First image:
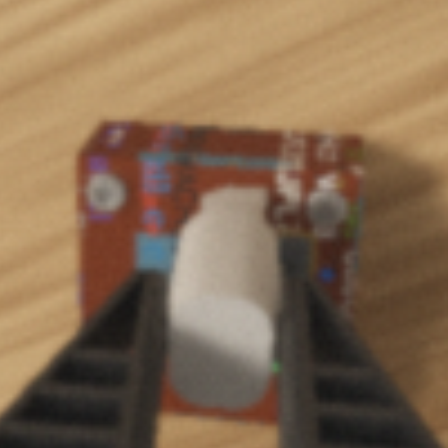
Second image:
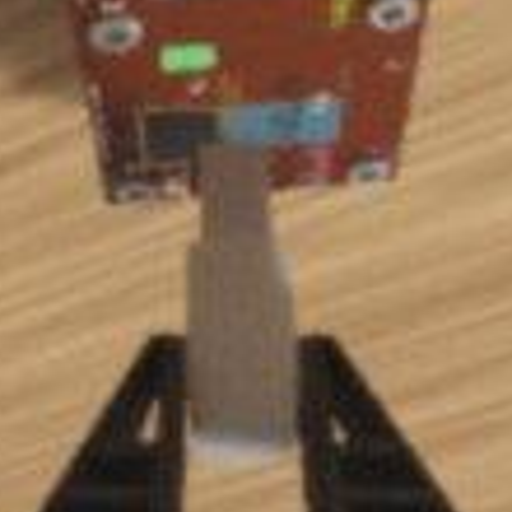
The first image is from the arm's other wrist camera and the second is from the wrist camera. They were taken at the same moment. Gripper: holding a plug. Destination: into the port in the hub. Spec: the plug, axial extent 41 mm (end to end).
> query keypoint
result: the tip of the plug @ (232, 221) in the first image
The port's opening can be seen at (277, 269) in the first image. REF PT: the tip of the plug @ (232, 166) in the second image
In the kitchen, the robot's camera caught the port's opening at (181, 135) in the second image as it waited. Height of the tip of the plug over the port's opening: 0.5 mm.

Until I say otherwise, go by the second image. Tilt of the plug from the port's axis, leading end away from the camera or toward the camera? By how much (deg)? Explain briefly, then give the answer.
If it were straight, the plug would be seen about 56° from end-on
It's seen about 57° from end-on
Its rear end leans 57 - 56 = 1° away from the camera, so its leading end points toward the camera
=> 1° toward
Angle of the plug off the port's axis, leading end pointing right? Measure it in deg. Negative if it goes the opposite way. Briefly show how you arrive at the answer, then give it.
Leading end at (232, 166)
30 mm back along its center line: (241, 359)
If it were straight, that would be at (256, 357)
The difference has a component of 14.6 px left
At about 7.58 px/mm, that's 14.6 / 7.58 = 1.9 mm
Its rear end leans asin(1.9 / 30) = 4° that way, so its leading end points right
=> 4
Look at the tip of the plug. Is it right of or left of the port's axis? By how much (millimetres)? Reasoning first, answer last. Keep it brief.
Leading end at (232, 166), port at (181, 135)
Gap along the axis ≈ 0.5 mm
Pushed straight in, it lands at (232, 163)
Its miss has a component of 48.2 px right
Scale that way ≈ 6.69 px/mm
Offset = 48.2 / 6.69 = 7.2 mm
=> 7.2 mm right
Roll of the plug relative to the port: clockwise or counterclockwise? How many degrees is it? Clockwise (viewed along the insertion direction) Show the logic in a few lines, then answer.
Across its leading end, its midline runs from (199, 166) to (265, 165)
Matched to the port, that would run from (200, 167) to (265, 165)
So it's rolled about 1° clockwise
=> 1° clockwise
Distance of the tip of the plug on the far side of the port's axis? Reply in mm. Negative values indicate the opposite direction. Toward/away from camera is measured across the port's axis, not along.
8.6
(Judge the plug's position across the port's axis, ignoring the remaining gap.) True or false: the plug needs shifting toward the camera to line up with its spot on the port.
True
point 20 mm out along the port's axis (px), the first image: (268, 332)
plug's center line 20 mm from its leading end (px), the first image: (227, 277)
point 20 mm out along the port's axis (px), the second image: (191, 258)
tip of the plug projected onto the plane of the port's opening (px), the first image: (233, 220)
